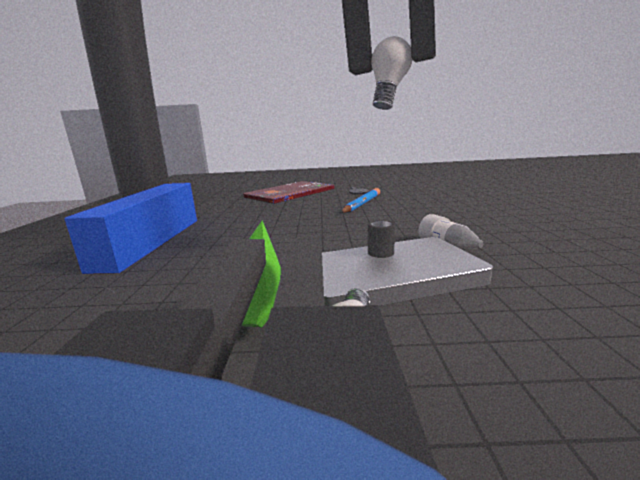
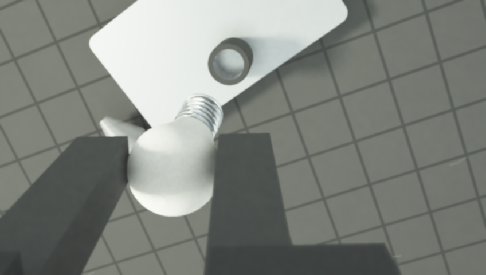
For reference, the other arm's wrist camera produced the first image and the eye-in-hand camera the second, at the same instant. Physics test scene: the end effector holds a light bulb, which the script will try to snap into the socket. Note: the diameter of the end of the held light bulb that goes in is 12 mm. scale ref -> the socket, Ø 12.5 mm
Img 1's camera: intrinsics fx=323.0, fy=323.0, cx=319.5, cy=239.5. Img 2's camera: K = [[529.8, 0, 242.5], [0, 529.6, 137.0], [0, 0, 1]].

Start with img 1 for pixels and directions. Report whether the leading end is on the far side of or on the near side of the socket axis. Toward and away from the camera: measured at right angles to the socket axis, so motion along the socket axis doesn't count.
far side
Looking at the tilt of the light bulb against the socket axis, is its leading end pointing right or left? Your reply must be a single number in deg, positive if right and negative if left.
-11
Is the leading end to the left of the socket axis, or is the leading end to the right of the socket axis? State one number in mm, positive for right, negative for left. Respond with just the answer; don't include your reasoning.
-1
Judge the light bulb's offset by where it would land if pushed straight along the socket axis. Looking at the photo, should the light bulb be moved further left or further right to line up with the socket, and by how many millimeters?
Further right, 1 mm
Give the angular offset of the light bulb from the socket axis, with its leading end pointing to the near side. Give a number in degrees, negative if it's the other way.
18
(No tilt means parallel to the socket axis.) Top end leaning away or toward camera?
away
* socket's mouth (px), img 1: (381, 223)
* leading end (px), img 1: (382, 106)
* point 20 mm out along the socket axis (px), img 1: (381, 192)
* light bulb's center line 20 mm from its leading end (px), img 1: (389, 70)
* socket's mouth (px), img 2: (228, 64)
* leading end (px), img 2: (203, 110)
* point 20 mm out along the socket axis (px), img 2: (222, 73)
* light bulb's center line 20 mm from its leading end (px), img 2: (181, 154)
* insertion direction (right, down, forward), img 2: [0.09, -0.30, 0.95]
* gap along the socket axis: 69 mm
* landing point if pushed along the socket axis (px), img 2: (230, 67)
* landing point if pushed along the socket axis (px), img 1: (380, 223)
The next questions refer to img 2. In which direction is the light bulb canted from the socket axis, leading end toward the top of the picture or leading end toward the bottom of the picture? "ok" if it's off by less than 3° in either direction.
up
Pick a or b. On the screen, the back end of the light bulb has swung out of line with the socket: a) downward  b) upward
a
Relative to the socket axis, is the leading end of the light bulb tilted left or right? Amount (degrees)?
right, 8°
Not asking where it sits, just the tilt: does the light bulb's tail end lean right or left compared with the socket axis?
left
